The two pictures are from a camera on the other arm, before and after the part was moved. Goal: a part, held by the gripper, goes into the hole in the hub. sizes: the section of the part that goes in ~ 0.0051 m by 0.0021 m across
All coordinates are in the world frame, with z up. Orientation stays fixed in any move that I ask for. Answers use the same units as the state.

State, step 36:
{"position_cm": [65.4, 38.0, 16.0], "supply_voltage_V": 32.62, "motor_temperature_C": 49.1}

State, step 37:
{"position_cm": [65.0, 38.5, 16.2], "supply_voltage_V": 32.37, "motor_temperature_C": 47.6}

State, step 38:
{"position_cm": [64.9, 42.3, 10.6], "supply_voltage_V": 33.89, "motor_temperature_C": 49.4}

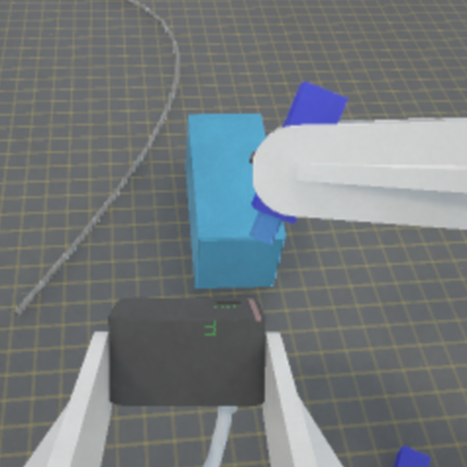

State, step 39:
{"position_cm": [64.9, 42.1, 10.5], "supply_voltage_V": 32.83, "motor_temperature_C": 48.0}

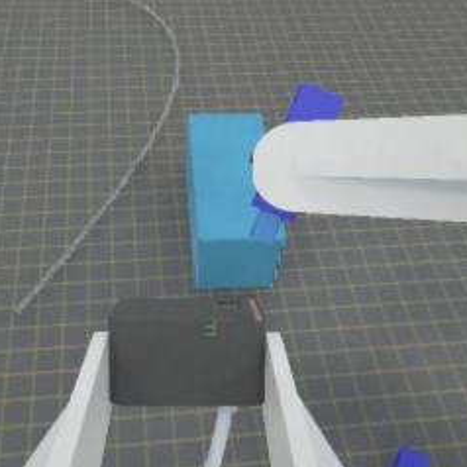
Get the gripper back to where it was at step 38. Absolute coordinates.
[64.9, 42.3, 10.6]
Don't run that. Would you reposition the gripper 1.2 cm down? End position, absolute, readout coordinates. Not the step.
[64.9, 42.1, 9.3]
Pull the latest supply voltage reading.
32.83 V
